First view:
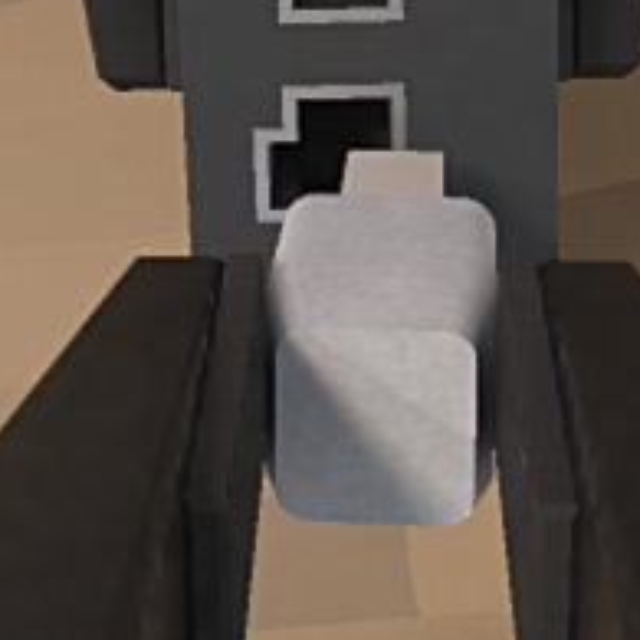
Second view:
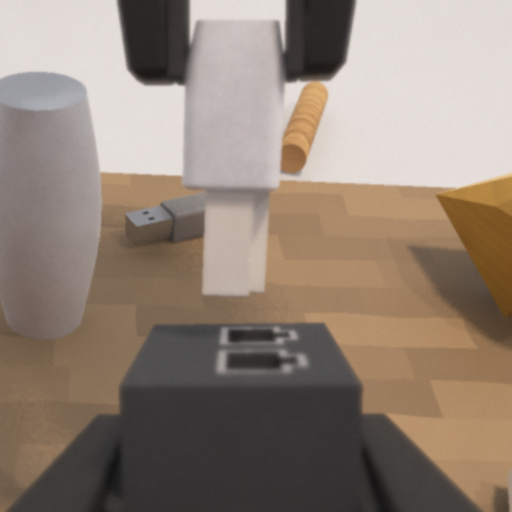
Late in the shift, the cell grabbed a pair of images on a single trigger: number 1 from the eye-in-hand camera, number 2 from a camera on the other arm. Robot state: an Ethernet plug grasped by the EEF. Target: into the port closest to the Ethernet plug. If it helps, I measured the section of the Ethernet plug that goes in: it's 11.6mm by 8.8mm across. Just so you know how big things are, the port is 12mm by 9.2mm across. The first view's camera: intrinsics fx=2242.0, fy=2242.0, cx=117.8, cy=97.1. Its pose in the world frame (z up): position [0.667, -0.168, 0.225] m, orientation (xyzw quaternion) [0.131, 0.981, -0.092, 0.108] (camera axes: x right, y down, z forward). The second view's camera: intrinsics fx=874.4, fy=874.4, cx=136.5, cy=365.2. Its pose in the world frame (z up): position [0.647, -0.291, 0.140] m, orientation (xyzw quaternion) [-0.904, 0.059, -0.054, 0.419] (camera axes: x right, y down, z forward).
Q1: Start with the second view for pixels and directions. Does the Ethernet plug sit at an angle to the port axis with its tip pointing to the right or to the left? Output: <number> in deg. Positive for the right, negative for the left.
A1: -3
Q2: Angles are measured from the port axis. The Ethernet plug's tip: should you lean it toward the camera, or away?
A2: toward
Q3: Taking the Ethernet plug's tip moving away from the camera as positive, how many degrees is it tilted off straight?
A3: 5°
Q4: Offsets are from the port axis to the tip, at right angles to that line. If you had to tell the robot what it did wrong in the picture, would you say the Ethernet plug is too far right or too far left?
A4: I'd say it's too far left.
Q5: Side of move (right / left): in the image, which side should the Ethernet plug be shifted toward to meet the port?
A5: Right
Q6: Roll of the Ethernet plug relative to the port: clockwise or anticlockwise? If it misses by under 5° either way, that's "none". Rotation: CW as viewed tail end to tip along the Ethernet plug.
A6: none
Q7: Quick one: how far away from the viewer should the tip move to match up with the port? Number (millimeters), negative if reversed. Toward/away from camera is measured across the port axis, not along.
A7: -1.6
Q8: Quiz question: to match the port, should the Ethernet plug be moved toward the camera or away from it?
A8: Toward it
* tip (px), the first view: (395, 228)
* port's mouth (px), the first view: (345, 174)
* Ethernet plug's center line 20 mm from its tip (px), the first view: (385, 323)
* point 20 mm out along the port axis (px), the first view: (346, 281)
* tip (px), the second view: (227, 288)
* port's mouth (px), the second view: (251, 335)
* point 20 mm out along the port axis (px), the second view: (250, 198)
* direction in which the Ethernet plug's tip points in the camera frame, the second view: [-0.01, 0.96, 0.29]
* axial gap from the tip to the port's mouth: 6.9 mm
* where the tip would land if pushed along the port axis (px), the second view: (227, 334)
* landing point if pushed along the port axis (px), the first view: (393, 194)
